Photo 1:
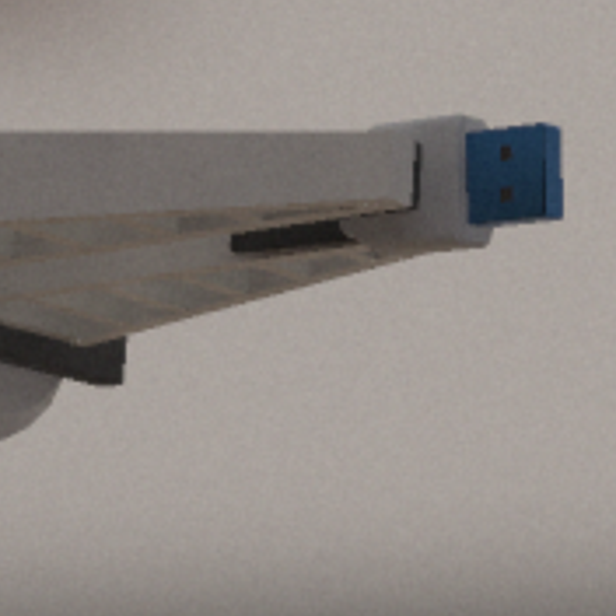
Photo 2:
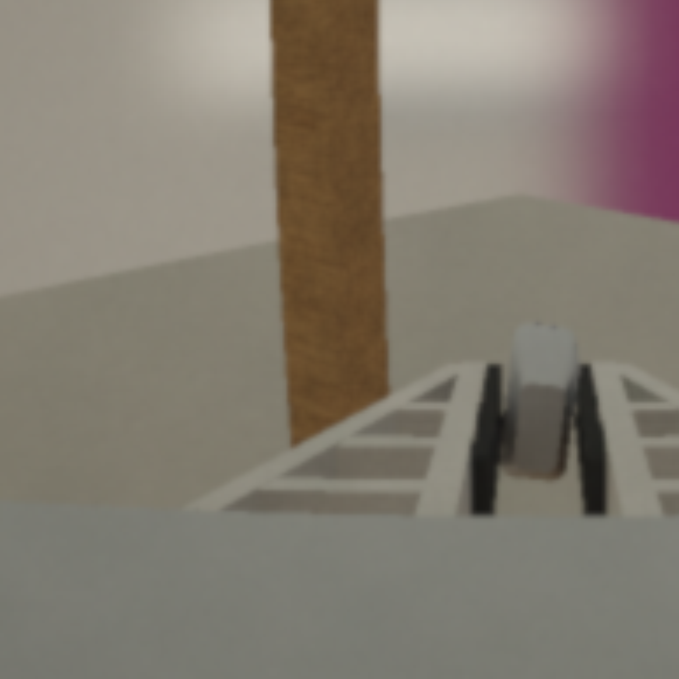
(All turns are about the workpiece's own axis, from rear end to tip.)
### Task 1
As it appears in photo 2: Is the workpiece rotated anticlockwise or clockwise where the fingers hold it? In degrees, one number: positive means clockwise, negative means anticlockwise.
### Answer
7
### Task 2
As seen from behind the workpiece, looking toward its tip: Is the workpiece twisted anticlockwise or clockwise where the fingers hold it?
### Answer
clockwise
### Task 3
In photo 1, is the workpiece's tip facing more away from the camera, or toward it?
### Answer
toward
